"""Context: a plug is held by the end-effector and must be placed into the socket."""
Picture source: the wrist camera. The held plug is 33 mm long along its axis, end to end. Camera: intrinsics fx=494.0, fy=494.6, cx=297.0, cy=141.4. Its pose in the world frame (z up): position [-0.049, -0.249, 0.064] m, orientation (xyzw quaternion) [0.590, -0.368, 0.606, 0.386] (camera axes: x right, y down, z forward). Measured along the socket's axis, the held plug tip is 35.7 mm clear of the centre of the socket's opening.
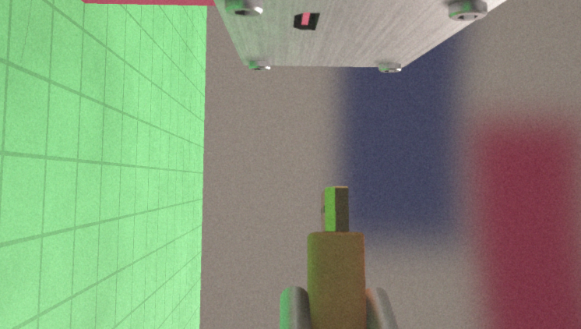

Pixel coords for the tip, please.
[333, 190]

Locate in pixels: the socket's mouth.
[305, 21]

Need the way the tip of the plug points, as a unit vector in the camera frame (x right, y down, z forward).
[0.00, -0.98, 0.21]

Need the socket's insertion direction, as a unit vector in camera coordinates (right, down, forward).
[0.01, -1.00, 0.01]

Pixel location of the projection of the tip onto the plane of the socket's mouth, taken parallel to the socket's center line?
[334, 22]

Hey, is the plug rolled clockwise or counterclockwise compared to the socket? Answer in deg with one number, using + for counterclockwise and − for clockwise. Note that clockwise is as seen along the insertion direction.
0

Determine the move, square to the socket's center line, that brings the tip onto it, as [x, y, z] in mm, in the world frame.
[0.1, -0.3, -6.2]

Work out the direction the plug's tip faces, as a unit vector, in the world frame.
[0.97, 0.23, 0.00]

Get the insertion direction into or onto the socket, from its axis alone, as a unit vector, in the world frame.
[0.91, 0.42, 0.00]

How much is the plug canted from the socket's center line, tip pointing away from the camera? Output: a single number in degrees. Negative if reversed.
+12

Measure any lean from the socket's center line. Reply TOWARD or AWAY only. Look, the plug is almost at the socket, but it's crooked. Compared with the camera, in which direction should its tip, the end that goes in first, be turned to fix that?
TOWARD
